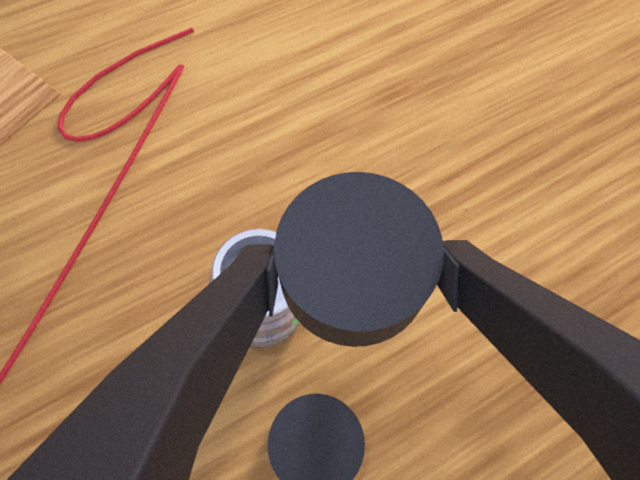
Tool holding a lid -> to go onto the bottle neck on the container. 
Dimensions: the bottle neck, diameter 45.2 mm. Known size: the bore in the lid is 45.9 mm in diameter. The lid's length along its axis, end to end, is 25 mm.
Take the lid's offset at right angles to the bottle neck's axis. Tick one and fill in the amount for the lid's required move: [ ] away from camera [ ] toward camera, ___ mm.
Away from camera, 21.6 mm
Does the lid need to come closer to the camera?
No.
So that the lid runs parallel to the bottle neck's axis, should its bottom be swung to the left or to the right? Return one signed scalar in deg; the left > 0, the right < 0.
+5
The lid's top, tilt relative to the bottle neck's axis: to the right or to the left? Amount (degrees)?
5° left
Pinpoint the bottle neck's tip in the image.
(258,271)
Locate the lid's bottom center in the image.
(354,272)
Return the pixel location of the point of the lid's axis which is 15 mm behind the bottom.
(356,258)
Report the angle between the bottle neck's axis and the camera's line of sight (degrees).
18
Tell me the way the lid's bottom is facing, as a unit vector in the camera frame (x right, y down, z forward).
[0.01, 0.35, 0.94]
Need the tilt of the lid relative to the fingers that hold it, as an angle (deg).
36
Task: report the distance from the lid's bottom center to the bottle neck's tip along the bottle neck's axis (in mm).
83.1
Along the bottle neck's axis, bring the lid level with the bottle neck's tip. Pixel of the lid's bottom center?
(328,326)
